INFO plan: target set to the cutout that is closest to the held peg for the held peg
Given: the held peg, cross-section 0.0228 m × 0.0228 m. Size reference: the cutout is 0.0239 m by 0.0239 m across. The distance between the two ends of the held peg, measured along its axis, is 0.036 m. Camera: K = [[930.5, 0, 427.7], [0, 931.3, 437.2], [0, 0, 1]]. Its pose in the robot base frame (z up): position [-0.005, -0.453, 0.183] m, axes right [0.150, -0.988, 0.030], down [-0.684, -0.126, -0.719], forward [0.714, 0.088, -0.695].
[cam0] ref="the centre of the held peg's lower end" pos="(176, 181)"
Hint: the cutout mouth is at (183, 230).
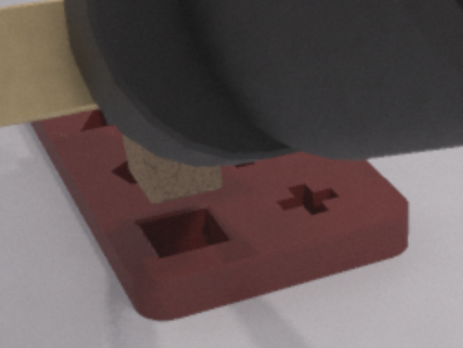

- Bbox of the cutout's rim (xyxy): [137, 205, 231, 256]
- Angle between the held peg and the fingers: 62 degrees
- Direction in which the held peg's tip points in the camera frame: [-0.03, 0.72, 0.69]
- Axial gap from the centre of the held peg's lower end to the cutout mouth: 18 mm
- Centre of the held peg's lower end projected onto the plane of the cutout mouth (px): (184, 229)
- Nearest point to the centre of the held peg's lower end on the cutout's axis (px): (175, 181)

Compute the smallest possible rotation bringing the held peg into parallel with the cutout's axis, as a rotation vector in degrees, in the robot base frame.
[0, 0, 0]

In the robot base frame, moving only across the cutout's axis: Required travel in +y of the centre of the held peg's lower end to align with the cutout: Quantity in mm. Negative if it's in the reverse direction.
0

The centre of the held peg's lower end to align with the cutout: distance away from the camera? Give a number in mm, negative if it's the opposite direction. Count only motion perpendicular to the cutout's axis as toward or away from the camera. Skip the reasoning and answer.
0
